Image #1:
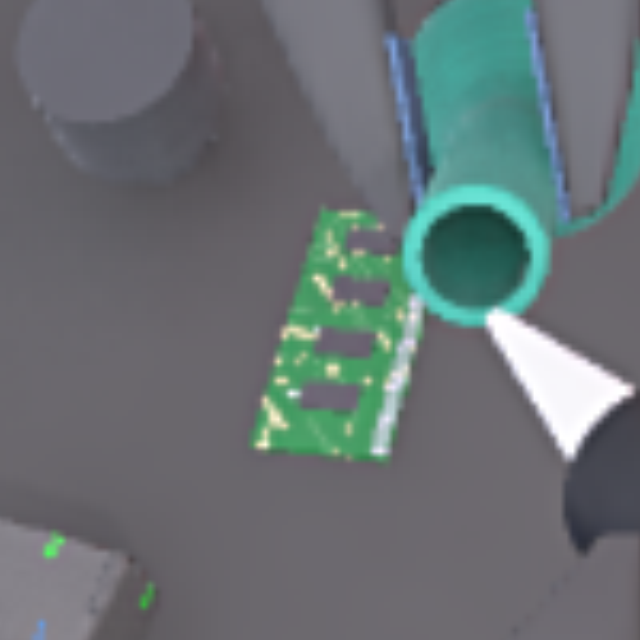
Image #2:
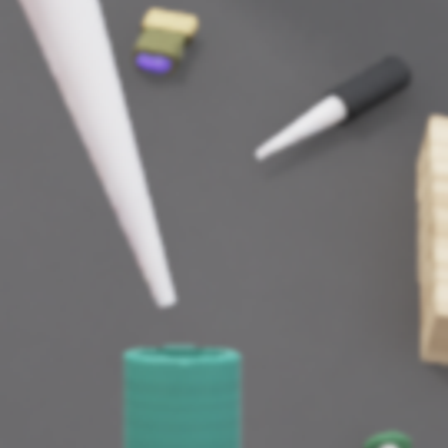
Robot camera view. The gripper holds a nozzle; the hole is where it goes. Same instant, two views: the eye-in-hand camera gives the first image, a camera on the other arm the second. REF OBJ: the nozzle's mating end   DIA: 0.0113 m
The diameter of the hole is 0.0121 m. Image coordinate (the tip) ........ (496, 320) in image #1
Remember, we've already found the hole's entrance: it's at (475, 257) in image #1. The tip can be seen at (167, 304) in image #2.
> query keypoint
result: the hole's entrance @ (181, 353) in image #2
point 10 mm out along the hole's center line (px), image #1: (467, 280)
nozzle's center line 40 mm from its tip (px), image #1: (614, 436)
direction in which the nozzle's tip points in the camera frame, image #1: [-0.32, -0.13, 0.94]
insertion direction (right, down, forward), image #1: [0.02, -0.14, 0.99]
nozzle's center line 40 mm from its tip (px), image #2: (74, 42)
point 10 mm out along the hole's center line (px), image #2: (181, 280)
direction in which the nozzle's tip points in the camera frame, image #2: [0.33, 0.94, -0.03]
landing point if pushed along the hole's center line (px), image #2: (167, 348)
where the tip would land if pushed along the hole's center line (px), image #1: (501, 304)

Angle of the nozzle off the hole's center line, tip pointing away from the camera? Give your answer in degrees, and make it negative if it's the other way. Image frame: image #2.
-3

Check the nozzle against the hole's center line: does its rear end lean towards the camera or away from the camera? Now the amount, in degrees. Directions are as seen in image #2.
away, 3 deg

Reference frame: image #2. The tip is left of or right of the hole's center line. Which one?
left

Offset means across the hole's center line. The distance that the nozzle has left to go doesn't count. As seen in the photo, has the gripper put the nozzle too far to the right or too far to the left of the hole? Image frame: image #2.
It has put it too far to the left.

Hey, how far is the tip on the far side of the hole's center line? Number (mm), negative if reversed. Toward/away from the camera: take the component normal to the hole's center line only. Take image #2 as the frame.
5.6

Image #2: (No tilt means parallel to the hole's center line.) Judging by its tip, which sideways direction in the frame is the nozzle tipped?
Right

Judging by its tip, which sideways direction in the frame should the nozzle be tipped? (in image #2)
Left

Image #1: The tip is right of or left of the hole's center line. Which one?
right

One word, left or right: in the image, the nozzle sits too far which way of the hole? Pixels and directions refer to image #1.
right

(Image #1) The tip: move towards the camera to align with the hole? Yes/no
yes

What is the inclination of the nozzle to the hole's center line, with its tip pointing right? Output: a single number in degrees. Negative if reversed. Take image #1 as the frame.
-19

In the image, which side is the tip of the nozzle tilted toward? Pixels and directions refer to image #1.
Left
